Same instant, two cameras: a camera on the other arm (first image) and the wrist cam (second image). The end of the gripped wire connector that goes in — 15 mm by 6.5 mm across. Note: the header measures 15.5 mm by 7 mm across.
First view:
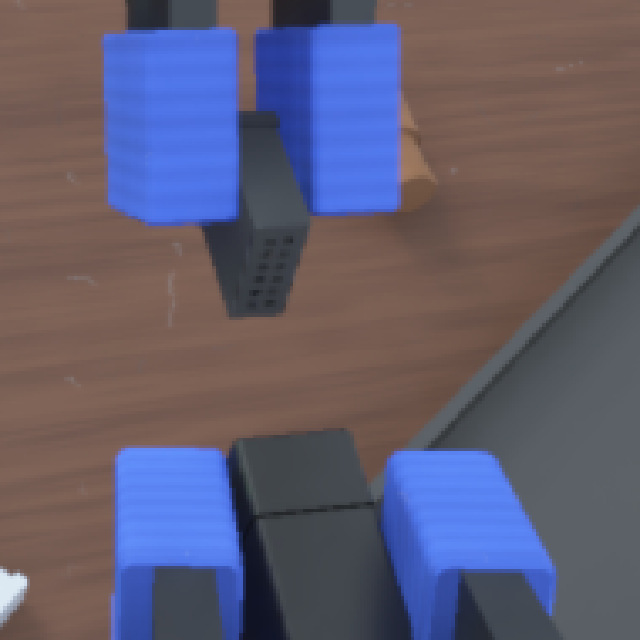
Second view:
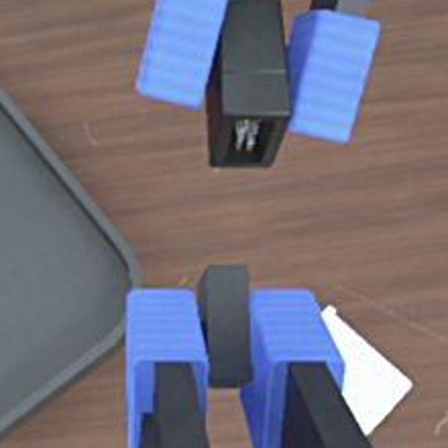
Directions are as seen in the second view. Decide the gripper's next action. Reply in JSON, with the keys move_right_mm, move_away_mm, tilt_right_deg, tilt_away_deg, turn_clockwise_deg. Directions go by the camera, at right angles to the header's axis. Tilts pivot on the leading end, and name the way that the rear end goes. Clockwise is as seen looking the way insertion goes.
{"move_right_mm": 6.1, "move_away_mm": 1.6, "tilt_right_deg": 3, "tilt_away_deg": -7, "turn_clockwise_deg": 0}
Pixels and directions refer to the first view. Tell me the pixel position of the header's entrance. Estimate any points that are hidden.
(268, 482)
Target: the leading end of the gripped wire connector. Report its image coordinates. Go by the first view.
(269, 273)
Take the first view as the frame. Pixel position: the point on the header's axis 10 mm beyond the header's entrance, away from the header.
(245, 396)
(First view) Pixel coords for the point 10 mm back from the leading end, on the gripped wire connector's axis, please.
(248, 209)
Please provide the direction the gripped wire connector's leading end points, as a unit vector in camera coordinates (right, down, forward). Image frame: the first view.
[0.17, 0.74, -0.65]
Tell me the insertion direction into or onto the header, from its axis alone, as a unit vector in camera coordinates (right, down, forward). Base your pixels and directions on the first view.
[0.18, 0.81, -0.55]
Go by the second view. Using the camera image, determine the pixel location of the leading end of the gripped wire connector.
(221, 274)
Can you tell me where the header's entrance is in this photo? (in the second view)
(248, 142)
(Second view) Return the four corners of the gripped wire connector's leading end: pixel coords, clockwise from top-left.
(206, 263), (248, 264), (234, 284), (196, 283)
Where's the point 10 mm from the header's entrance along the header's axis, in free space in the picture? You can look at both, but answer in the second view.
(252, 194)
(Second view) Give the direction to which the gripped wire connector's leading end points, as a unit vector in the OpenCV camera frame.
[0.04, -0.95, 0.31]
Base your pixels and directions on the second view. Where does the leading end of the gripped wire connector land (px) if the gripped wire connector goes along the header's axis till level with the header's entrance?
(213, 141)
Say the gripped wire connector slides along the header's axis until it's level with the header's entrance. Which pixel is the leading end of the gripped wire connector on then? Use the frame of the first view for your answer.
(329, 473)
